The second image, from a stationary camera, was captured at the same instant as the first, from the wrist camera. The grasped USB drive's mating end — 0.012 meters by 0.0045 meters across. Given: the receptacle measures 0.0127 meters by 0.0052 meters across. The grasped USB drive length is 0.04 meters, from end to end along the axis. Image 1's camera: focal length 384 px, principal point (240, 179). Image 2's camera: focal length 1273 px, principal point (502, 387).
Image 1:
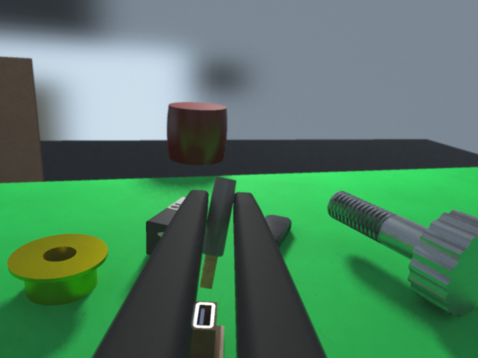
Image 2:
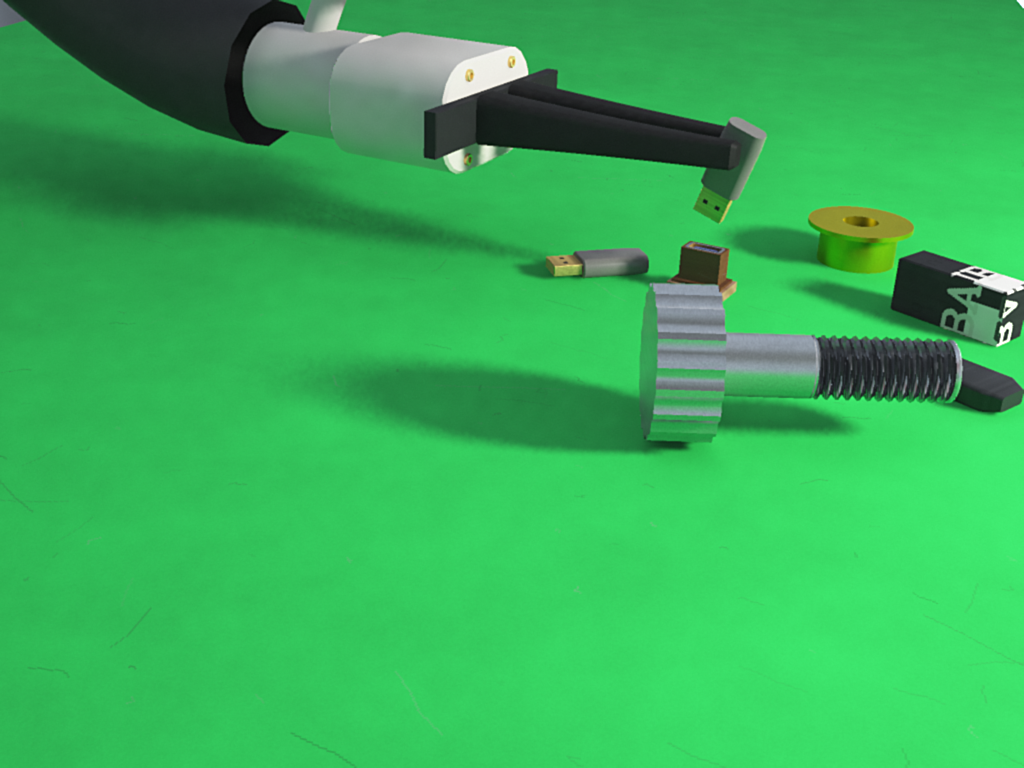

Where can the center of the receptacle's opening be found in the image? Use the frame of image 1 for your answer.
(204, 314)
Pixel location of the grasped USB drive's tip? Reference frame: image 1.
(206, 284)
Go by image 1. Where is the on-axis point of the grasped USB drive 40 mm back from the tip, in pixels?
(225, 179)
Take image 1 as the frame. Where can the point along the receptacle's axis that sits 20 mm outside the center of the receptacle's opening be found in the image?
(206, 269)
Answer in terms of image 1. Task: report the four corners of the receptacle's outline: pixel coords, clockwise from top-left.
(199, 304), (212, 304), (210, 326), (196, 325)
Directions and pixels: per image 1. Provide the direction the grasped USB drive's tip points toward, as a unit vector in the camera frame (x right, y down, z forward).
[-0.18, 0.98, -0.05]
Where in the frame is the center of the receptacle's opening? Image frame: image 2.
(705, 247)
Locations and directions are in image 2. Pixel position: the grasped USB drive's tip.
(708, 214)
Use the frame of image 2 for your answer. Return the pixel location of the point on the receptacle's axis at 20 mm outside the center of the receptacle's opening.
(710, 198)
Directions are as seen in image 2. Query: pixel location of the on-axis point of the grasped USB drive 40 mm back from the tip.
(747, 127)
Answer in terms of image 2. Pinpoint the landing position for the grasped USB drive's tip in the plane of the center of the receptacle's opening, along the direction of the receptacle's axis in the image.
(704, 247)
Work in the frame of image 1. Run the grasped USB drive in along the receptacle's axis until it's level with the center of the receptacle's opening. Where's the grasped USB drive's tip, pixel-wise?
(204, 315)
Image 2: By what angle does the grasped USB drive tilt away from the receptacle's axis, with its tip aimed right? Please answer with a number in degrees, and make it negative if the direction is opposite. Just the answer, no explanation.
-16
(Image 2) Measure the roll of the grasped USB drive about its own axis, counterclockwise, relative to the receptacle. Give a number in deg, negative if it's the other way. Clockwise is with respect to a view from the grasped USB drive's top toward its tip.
1
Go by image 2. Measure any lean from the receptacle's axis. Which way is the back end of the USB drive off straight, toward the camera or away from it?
Toward the camera, by 15°.
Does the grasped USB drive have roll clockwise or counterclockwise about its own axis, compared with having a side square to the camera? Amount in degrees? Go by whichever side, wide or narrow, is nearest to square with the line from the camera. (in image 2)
Clockwise, 12°
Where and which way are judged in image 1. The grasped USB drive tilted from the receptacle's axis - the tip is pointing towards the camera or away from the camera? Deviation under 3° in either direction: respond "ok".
Towards
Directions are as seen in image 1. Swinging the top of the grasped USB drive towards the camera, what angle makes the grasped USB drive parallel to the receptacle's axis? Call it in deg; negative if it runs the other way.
20
